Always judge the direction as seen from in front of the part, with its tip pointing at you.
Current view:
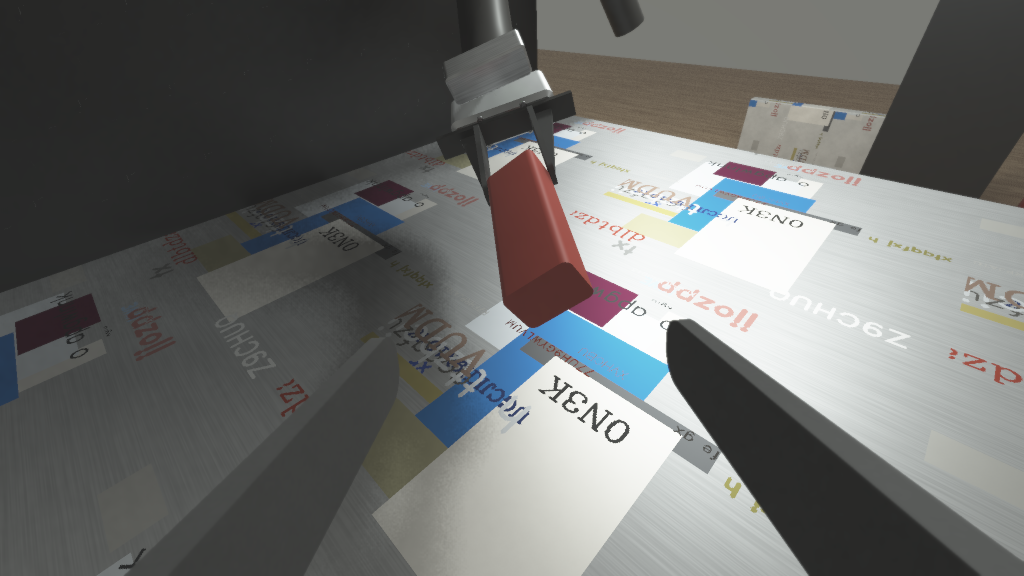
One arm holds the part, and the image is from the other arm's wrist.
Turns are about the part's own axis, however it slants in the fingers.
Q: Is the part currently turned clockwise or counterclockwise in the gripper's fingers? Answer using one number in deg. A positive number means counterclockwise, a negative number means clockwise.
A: 18.8
